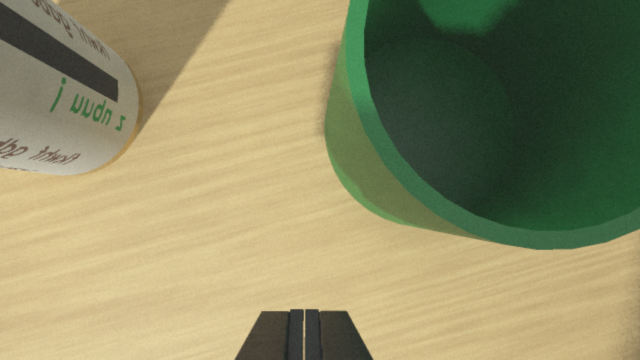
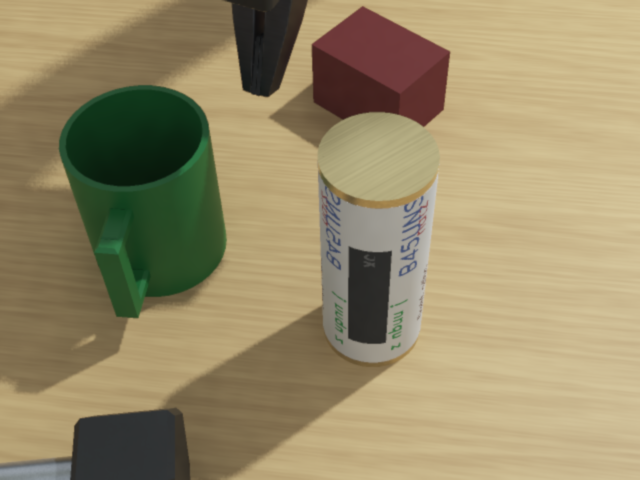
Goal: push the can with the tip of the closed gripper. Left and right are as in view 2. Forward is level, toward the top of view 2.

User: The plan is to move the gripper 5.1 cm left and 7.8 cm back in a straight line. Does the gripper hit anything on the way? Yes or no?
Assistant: Yes
